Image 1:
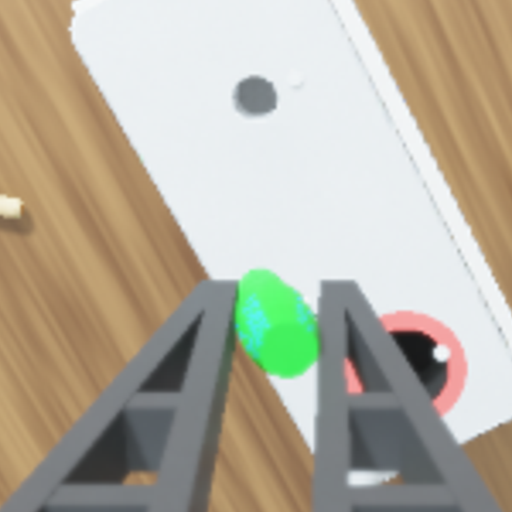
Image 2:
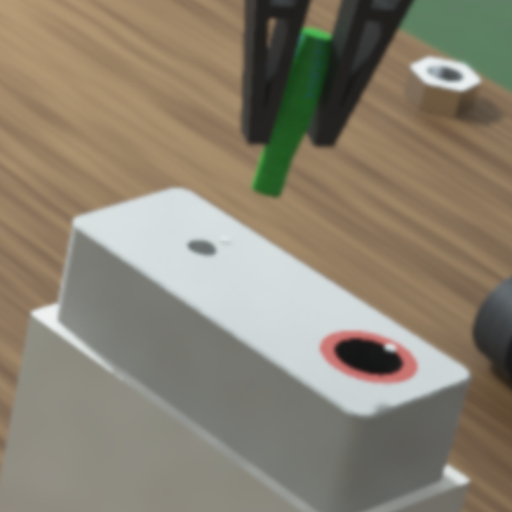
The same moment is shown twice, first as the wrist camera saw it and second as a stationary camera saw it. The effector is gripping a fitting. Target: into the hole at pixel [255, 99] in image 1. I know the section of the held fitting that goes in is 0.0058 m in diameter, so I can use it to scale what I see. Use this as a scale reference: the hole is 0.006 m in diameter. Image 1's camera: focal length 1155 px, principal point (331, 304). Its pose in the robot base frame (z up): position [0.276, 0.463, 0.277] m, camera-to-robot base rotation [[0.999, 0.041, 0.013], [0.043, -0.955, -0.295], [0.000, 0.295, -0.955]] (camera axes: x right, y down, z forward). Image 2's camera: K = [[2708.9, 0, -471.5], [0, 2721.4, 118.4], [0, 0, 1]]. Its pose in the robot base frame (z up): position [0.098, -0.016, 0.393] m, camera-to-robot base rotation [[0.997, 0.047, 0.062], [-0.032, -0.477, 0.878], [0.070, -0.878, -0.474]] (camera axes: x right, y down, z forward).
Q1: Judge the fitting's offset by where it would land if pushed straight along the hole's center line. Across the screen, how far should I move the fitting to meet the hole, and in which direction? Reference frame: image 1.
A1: 1.8 mm to the left

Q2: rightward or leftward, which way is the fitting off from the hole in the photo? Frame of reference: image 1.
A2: rightward

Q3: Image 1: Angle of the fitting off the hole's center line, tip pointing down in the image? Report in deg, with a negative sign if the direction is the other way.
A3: 7

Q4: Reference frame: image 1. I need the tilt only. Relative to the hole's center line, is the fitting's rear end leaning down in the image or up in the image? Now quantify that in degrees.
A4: 7° up

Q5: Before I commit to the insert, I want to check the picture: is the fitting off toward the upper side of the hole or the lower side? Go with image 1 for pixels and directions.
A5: It's off toward the lower side in the picture.

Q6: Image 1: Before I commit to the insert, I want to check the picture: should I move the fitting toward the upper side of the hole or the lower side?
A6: Move it toward the upper side in the picture.

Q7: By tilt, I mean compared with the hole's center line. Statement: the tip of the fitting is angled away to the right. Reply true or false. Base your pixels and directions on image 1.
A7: false

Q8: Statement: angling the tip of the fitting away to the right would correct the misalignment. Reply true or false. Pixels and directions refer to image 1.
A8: true
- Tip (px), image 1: (260, 291)
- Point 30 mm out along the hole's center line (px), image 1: (237, 134)
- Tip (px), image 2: (266, 191)
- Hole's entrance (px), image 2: (202, 247)
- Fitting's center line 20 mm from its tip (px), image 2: (297, 94)
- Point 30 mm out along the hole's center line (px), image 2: (231, 115)
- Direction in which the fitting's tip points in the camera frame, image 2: [-0.20, 0.92, 0.35]
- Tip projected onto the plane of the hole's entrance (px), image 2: (241, 300)
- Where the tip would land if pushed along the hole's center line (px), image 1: (270, 241)

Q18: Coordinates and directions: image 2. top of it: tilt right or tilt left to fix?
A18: left

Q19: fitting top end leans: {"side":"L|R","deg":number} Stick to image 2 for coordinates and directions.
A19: {"side":"R","deg":5}

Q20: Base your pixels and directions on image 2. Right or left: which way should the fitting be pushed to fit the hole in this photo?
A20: It should be pushed to the left.

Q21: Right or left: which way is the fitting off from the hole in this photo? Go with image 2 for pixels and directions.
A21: It's off to the right.
